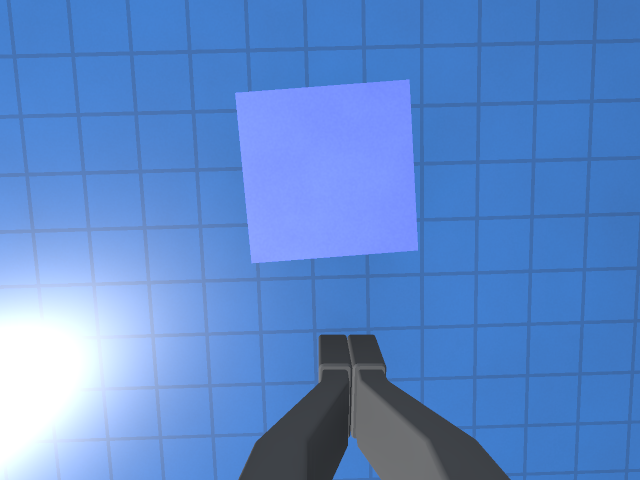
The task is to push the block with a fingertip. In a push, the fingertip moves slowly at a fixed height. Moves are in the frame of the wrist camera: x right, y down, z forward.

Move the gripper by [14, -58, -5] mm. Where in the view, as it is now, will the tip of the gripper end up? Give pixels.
[390, 195]

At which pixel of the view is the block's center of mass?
[327, 178]

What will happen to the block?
It slides, and turns counterclockwise by about 35° (seen from above).
